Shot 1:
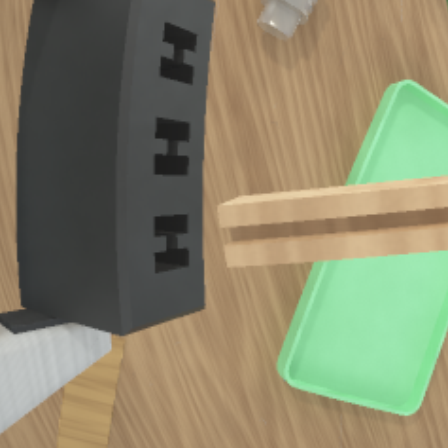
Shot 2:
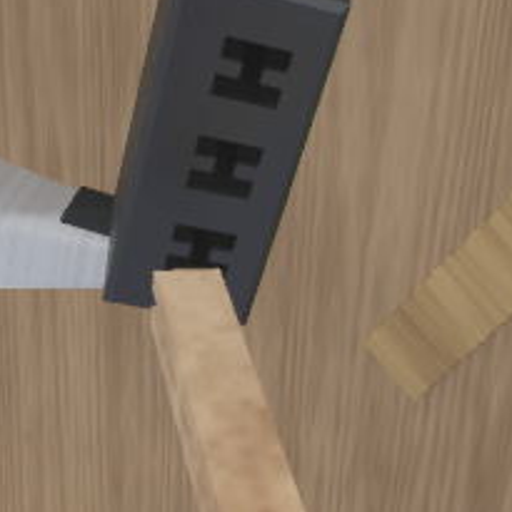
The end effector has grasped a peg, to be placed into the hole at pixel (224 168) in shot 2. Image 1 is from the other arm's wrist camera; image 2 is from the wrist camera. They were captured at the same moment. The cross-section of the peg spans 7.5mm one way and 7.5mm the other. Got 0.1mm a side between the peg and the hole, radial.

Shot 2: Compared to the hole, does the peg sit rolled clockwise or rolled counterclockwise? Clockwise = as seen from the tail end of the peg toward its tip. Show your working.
Across its tip, its midline runs from [152, 297] to [217, 295]
Matched to the hole, that would run from [152, 294] to [216, 299]
So it's rolled about 8° counterclockwise
So: Counterclockwise
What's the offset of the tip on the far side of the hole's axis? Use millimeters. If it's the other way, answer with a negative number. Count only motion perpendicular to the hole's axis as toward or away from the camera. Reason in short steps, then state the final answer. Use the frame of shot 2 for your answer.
Shot 2: tip at [185, 296], hole at [224, 168]
Shot 1: tip at [233, 230], hole at [172, 147]
Let g be the gap along the axis, d the offset away from shot 2's camera, and s the offset to the right in shot 2
s ≈ -4.3 mm
In shot 2 it looks 15.1 mm out along the axis: 0.55 g + 0.83 d + 0.02 s = 15.1
In shot 1 it looks 7.6 mm out along the axis: 0.76 g + 0.09 d + 0.65 s = 7.6
Solving: g = 12.5 mm, d = 10.0 mm
So: 10.0
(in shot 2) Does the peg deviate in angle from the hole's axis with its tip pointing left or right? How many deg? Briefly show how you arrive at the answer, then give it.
Tip at [185, 296]
30 mm back along its center line: [236, 467]
If it were straight, that would be at [177, 488]
The difference has a component of 58.4 px right
At about 10.36 px/mm, that's 58.4 / 10.36 = 5.6 mm
Its tail end leans asin(5.6 / 30) = 11° that way, so its tip points left
So: Left, 11°
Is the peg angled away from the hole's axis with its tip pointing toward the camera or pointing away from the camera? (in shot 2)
Away
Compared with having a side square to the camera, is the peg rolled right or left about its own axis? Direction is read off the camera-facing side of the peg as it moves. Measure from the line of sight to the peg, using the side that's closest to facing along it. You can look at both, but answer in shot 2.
Right
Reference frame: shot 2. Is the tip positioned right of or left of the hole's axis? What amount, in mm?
Left, 4.3 mm
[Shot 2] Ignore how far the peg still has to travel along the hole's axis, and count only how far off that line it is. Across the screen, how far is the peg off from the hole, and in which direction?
4.3 mm to the left
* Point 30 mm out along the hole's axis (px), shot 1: [368, 146]
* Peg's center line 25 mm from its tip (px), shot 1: [428, 212]
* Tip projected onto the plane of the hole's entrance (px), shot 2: [187, 233]
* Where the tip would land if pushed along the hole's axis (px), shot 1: [161, 224]
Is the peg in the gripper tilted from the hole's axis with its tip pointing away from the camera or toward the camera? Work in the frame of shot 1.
Toward
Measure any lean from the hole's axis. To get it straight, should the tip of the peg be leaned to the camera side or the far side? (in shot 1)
Lean it 10° to the far side.
